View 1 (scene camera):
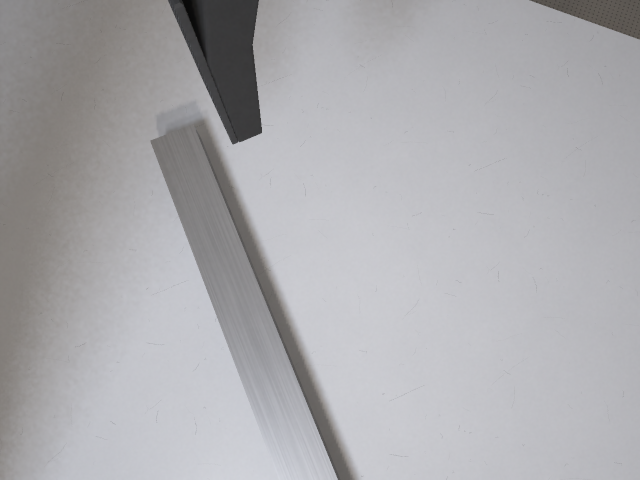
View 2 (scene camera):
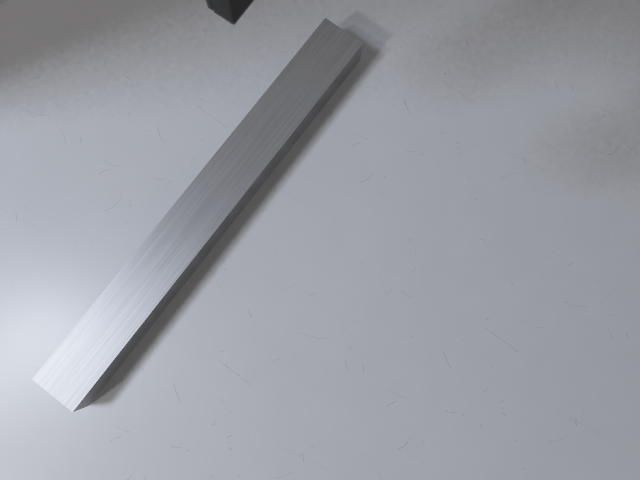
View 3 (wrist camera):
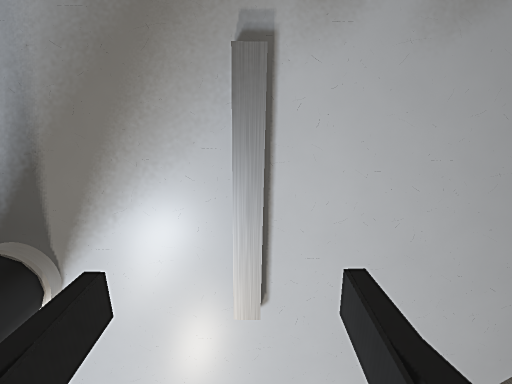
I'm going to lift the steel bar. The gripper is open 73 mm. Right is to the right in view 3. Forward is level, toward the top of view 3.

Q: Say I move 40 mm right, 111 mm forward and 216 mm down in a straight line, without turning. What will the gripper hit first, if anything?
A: The steel bar
